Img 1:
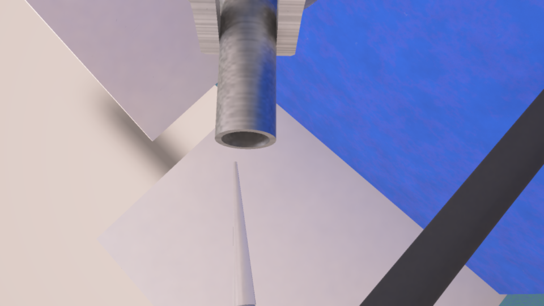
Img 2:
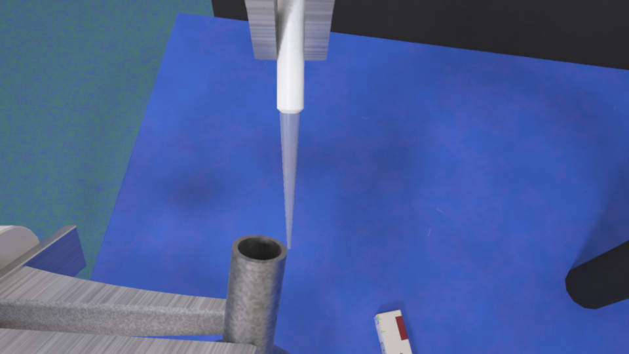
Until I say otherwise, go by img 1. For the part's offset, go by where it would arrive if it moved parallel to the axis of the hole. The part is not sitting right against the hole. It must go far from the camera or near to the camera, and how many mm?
Near to the camera, by 8 mm.
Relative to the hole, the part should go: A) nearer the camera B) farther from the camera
A
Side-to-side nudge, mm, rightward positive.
3 mm
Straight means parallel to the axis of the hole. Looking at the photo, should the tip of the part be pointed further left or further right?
It should be pointed further right.
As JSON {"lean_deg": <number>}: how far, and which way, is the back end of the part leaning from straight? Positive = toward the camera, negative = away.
{"lean_deg": 9}
